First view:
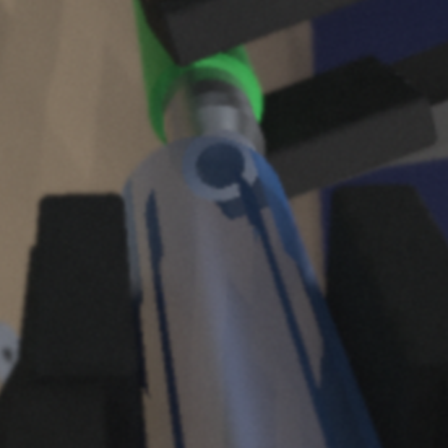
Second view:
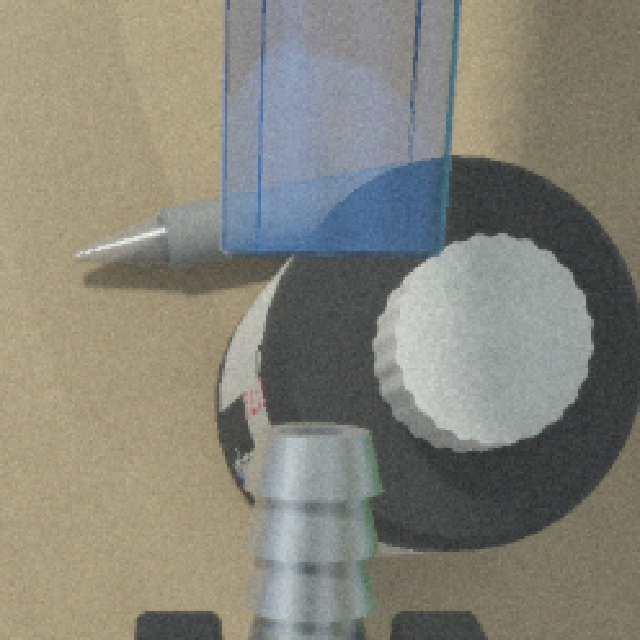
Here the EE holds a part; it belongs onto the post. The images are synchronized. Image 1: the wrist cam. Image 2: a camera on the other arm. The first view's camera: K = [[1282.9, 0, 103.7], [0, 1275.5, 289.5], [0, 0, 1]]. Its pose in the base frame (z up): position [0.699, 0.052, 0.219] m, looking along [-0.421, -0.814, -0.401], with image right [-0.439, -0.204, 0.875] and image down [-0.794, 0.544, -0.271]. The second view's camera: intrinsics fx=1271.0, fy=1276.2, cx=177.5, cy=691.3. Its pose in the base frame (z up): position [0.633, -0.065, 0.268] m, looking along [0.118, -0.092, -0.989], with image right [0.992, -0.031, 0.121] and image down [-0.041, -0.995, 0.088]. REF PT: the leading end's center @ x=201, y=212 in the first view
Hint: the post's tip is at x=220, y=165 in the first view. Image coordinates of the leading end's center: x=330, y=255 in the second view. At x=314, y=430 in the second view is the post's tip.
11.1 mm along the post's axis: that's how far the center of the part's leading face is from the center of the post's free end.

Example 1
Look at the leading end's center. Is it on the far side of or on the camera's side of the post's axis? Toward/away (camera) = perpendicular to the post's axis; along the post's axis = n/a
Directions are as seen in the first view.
camera's side
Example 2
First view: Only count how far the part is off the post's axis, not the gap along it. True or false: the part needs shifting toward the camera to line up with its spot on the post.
False
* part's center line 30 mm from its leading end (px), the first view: x=241, y=393
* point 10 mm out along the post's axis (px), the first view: x=231, y=208
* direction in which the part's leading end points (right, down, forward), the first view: [-0.02, -0.46, 0.89]
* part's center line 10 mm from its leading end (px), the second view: x=337, y=87
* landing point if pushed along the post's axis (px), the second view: x=324, y=425
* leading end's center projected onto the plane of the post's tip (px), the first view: x=191, y=165
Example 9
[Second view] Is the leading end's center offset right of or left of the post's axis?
right
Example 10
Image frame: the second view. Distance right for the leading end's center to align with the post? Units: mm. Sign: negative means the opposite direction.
-0.6
